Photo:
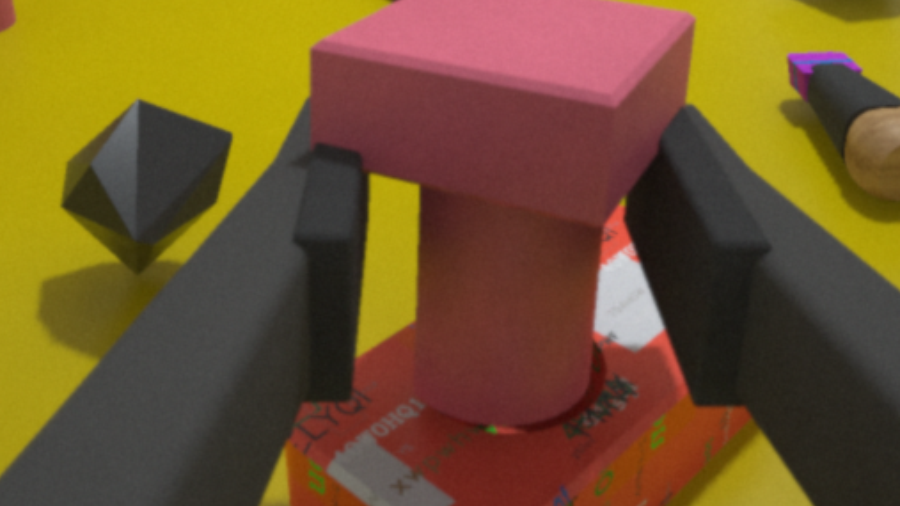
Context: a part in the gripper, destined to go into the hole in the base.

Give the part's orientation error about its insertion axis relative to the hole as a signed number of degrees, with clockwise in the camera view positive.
-18.5°
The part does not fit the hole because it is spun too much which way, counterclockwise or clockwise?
counterclockwise
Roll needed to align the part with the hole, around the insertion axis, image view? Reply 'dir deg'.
cw 18.5
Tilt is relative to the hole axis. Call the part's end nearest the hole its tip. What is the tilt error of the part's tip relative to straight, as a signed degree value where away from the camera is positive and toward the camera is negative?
-4.6°
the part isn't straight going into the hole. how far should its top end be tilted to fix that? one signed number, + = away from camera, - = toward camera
-4.6°
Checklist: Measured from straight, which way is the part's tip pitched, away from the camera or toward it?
The tip is pitched 4.6° toward the camera.
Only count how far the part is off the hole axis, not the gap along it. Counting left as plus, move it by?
-2 mm
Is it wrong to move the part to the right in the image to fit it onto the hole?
No
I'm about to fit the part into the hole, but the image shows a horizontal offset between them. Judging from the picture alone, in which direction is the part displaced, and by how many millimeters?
Left, 2 mm.
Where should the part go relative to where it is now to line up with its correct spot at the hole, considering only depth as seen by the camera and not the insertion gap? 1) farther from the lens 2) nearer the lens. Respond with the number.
1
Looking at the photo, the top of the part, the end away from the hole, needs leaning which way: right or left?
left
